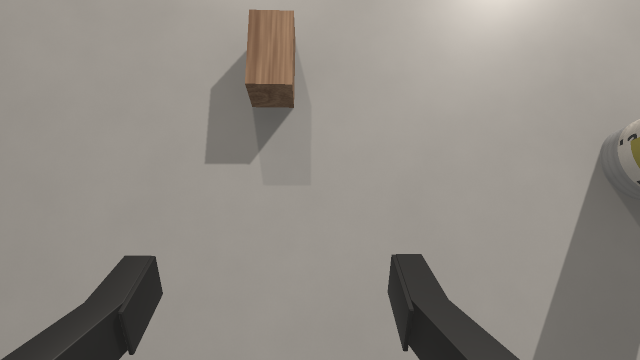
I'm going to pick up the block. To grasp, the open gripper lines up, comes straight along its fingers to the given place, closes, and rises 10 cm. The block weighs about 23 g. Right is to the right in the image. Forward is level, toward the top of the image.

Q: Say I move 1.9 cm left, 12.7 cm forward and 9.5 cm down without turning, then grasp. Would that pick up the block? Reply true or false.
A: true

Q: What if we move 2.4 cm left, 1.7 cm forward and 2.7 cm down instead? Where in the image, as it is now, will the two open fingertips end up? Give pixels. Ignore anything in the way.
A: (126, 231) and (311, 230)

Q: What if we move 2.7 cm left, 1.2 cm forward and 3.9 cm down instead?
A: (130, 246) and (304, 246)

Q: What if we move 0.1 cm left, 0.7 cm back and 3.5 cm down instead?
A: (188, 294) and (369, 293)

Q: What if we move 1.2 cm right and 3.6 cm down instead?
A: (224, 277) and (402, 276)
